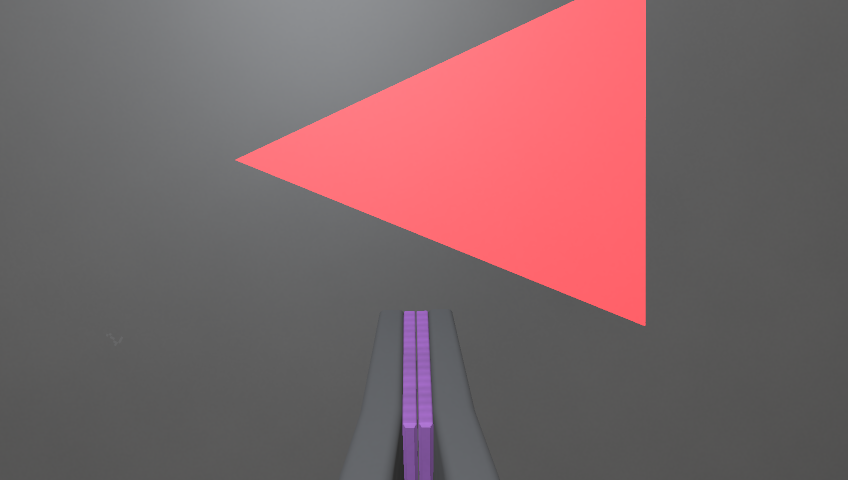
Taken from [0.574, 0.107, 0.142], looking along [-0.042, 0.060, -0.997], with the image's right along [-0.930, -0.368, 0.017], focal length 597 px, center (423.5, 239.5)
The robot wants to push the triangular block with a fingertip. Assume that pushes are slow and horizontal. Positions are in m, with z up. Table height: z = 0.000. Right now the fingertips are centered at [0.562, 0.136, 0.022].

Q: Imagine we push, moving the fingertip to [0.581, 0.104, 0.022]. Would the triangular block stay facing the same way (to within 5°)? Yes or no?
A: No

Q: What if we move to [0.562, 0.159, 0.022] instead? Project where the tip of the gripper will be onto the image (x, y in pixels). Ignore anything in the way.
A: [375, 456]
